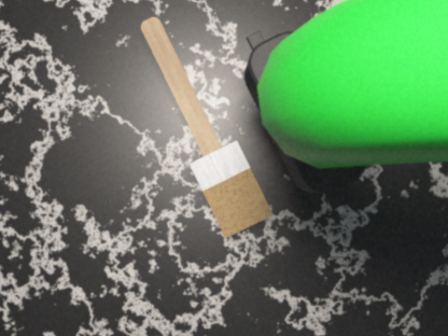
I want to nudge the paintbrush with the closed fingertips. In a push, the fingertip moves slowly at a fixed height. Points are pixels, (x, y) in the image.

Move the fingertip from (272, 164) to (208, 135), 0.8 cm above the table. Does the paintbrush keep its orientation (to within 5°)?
Yes.
